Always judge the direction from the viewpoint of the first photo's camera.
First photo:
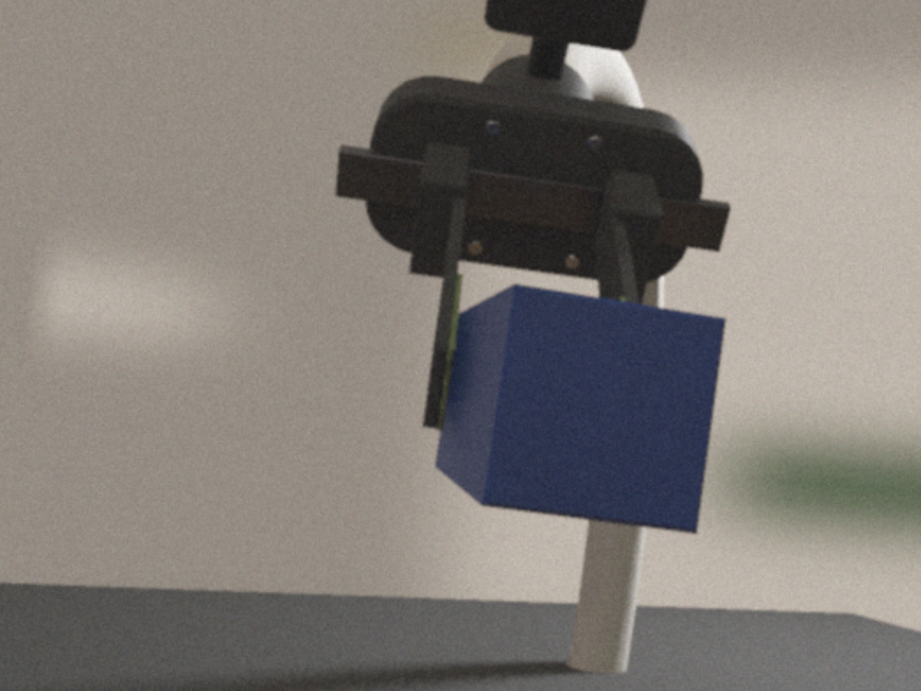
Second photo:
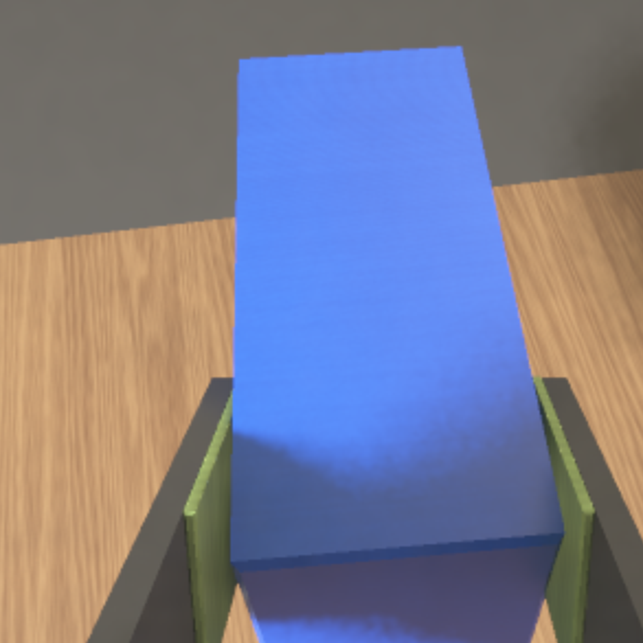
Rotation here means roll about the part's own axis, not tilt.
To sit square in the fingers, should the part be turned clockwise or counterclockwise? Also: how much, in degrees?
1 deg counterclockwise

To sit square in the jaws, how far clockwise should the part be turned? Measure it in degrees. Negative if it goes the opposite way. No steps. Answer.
-1

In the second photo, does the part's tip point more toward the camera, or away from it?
away

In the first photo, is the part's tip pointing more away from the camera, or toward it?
toward
